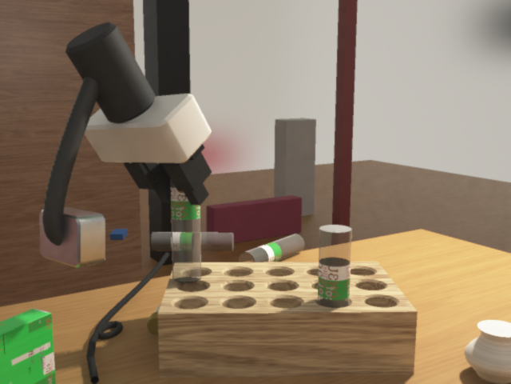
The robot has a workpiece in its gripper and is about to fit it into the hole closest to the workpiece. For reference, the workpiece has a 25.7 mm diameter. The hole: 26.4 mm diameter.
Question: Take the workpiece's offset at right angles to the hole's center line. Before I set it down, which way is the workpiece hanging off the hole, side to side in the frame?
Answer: Left
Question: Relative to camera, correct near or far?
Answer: Near
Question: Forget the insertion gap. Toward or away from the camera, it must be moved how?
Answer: Toward the camera
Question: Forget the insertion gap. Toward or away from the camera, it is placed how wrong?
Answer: Too far away from the camera
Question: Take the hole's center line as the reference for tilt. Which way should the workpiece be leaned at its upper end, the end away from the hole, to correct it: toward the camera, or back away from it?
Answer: Toward the camera
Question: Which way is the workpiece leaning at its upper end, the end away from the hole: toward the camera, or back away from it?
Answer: Back away from it
